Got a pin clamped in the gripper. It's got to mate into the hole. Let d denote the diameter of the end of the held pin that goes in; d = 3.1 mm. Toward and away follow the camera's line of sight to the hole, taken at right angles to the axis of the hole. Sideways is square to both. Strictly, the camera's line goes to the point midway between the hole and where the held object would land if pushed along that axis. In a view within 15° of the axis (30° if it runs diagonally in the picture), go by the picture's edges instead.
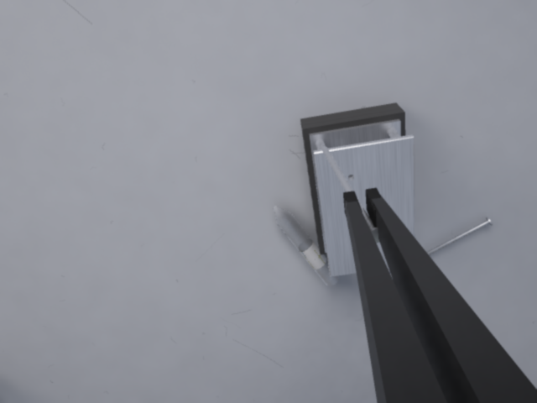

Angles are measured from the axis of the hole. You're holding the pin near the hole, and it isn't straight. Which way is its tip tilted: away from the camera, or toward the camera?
toward

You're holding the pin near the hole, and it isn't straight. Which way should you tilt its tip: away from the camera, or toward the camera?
away

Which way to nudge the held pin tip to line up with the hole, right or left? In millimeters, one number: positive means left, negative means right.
-8.7

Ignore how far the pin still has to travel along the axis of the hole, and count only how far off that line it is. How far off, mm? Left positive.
8.7 mm

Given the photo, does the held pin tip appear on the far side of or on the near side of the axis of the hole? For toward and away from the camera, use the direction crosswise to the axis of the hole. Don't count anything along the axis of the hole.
Near side

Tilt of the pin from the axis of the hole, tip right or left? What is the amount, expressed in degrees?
Left, 6.3 degrees

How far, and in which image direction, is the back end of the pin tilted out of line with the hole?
6.3° to the right
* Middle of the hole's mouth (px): (351, 177)
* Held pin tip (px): (322, 145)
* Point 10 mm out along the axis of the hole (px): (354, 185)
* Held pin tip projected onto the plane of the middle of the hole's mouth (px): (320, 139)
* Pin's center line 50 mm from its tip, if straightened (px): (336, 189)
